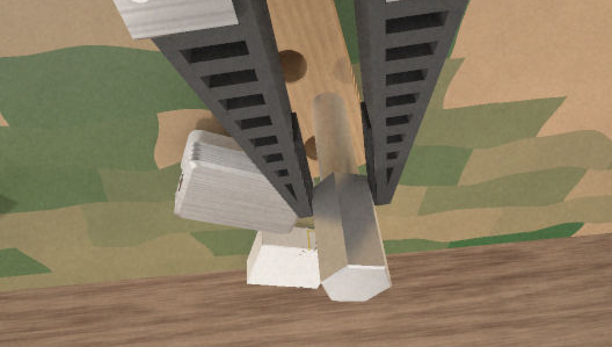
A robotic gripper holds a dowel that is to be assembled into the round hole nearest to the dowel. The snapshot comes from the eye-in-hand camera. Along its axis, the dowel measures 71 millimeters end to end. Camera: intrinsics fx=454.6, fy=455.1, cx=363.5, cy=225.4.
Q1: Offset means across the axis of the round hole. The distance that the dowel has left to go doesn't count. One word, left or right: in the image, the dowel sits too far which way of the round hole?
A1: right
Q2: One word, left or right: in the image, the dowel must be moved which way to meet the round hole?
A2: left
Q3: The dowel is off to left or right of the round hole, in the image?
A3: Right
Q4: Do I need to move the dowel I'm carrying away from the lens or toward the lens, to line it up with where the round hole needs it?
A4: I need to move it toward the lens.
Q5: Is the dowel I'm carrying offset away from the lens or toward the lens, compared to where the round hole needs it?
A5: It's offset away from the lens.
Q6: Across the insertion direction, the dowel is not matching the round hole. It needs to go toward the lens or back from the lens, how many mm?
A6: Toward the lens, 6.9 mm.
